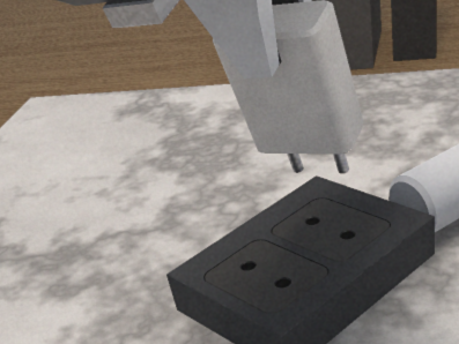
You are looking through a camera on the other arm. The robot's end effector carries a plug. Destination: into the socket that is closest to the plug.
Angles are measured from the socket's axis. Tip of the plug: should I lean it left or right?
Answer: Left.
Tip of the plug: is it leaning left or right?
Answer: Right.
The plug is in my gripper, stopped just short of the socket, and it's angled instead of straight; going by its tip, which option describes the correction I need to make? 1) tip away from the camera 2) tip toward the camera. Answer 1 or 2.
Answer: 2
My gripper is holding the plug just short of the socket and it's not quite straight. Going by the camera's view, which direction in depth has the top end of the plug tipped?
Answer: Toward the camera
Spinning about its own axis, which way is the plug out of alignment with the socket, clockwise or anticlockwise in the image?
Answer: It's out anticlockwise.
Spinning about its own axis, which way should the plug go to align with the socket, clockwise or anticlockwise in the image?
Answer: It should go clockwise.
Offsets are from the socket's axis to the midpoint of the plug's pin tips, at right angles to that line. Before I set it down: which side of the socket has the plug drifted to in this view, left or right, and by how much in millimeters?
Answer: Left, 0.9 millimeters
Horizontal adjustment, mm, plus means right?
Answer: 0.9 mm
